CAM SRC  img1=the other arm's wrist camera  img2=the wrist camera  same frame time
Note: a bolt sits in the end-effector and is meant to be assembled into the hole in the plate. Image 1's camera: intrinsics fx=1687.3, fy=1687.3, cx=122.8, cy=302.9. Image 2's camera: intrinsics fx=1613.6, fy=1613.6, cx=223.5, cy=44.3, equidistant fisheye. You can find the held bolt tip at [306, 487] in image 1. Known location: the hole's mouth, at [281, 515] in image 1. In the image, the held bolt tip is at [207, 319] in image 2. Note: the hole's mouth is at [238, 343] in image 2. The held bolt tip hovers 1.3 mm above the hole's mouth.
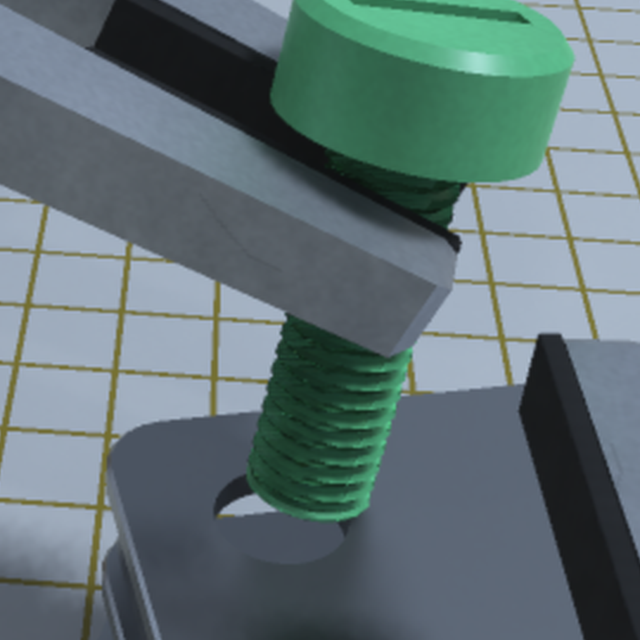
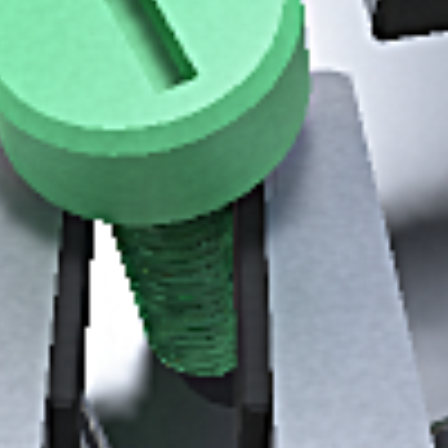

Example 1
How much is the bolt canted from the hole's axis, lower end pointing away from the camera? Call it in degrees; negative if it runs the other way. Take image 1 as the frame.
-10

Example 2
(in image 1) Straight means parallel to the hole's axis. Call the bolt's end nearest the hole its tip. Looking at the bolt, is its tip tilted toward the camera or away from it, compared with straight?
toward

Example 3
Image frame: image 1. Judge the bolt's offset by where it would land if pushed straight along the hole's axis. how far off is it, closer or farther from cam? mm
farther, 3 mm

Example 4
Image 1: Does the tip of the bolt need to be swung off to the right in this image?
Yes.

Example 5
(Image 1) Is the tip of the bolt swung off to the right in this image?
No.

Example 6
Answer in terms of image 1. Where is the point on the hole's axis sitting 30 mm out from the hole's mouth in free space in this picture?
[316, 244]

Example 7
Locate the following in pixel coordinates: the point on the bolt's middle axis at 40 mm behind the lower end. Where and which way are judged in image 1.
[417, 81]

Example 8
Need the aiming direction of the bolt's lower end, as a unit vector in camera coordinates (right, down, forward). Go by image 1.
[-0.18, 0.87, 0.45]

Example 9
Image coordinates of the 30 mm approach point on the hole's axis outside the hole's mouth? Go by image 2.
[276, 201]

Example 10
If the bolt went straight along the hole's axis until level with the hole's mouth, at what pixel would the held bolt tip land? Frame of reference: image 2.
[206, 324]

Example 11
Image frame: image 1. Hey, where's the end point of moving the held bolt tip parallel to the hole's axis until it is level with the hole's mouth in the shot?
[305, 497]

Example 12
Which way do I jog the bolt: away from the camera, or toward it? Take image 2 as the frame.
toward
